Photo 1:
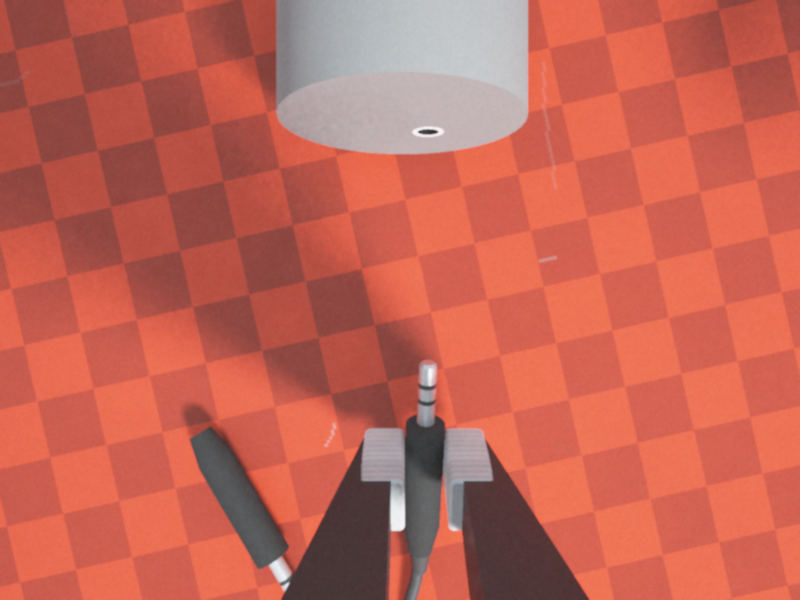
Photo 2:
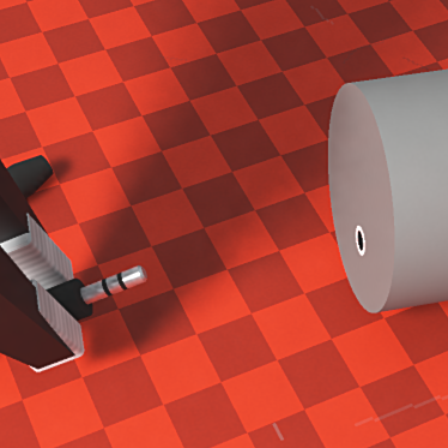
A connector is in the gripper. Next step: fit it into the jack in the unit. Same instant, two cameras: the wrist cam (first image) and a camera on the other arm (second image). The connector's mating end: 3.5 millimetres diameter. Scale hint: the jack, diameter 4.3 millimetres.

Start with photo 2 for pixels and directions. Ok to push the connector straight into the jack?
No. Tilt the connector's rear end 11.6° toward the top of the picture and 18.0° nearer to the camera, pivoting on its tip. Shift the connector 0.5 mm toward the bottom of the picture and 0.7 mm further from the camera. Then push it straight in.
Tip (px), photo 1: (428, 362)
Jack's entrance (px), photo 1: (428, 131)
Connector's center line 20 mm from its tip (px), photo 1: (424, 449)
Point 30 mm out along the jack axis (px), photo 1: (427, 285)
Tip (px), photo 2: (144, 272)
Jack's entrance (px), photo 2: (360, 240)
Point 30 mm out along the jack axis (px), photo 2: (217, 263)
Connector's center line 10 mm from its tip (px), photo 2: (100, 290)
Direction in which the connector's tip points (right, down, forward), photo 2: [0.92, -0.31, -0.23]
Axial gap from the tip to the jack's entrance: 44.9 mm
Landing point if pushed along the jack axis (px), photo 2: (361, 237)
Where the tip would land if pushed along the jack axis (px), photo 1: (428, 130)
